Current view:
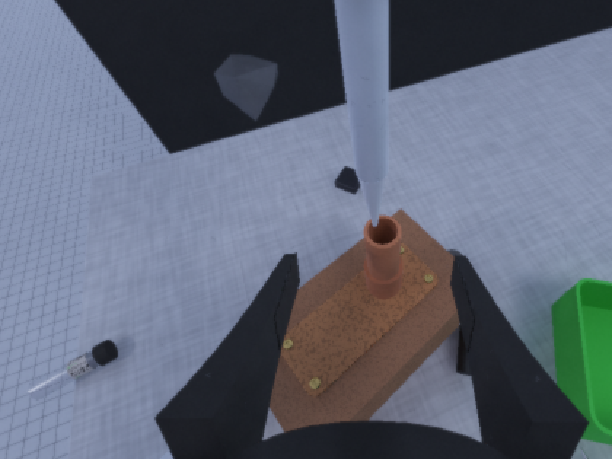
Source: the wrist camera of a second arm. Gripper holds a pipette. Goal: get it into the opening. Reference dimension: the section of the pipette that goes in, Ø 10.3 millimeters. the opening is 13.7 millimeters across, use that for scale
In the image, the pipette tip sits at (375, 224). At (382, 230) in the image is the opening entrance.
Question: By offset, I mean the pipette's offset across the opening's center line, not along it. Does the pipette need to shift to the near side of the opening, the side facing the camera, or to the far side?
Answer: far
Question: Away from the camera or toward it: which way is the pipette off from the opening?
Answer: toward
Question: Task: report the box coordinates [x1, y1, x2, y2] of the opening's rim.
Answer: [367, 217, 397, 244]
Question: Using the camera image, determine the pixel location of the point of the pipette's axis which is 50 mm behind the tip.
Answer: (370, 146)
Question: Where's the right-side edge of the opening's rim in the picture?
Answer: (397, 230)
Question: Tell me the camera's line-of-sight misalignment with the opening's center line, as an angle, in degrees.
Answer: 28.8 degrees
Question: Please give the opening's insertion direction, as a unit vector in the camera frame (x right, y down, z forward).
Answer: [0.02, 0.59, 0.81]
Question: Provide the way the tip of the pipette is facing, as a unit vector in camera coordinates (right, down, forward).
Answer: [0.02, 0.59, 0.81]
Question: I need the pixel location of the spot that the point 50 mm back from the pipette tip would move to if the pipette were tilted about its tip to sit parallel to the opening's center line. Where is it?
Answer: (370, 146)
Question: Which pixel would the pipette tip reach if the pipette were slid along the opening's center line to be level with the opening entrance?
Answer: (375, 234)
